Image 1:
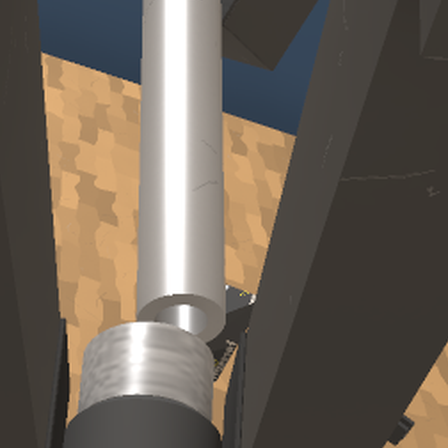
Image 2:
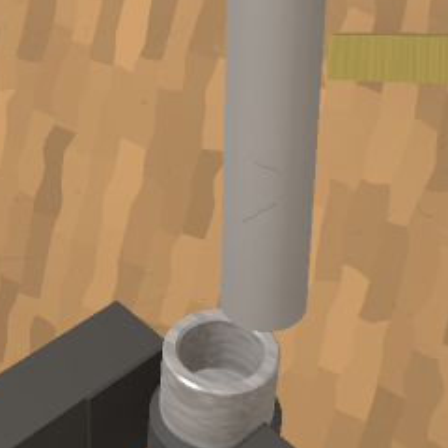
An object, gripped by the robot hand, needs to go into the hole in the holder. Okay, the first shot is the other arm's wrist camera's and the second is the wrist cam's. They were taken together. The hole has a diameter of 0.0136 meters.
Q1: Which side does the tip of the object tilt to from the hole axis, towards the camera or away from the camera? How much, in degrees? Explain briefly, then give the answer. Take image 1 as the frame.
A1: Tip at (180,321)
50 mm back along its center line: (181,68)
If it were straight, that would be at (195,76)
The difference has a component of 8.1 px towards the camera
At about 5.26 px/mm, that's 8.1 / 5.26 = 1.5 mm
Its back end leans asin(1.5 / 50) = 2° that way, so its tip points away from the camera
Answer: away, 2 degrees
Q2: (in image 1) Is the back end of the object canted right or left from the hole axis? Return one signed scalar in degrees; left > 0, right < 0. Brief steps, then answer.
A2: Tip at (180,321)
50 mm back along its center line: (181,68)
If it were straight, that would be at (195,76)
The difference has a component of 14.1 px left
At about 6.03 px/mm, that's 14.1 / 6.03 = 2.3 mm
Its back end leans asin(2.3 / 50) = 3° that way, so its tip points right
Answer: 3
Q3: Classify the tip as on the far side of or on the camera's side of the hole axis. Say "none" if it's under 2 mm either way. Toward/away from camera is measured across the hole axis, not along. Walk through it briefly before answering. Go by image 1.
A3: Image 1: tip at (180,321), hole at (148,361)
Image 2: tip at (263,302), hole at (221,347)
Let g be the gap along the axis, d the offset away from image 1's camera, and s the offset to the right in image 1
s ≈ 4.3 mm
In image 1 it looks 6.0 mm out along the axis: 0.81 g - 0.58 d + 0.01 s = 6.0
In image 2 it looks 7.1 mm out along the axis: 0.74 g + 0.49 d - 0.46 s = 7.1
Solving: g = 9.9 mm, d = 3.6 mm
Answer: far side
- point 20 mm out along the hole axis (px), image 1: (156,249)
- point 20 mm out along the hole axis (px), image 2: (231,243)
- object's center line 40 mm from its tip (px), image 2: (273,68)
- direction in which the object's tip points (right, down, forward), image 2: [-0.03, 0.92, 0.39]
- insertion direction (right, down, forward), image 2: [-0.08, 0.91, 0.40]
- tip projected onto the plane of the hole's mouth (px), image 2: (257,352)
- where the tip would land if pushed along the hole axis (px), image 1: (177,378)
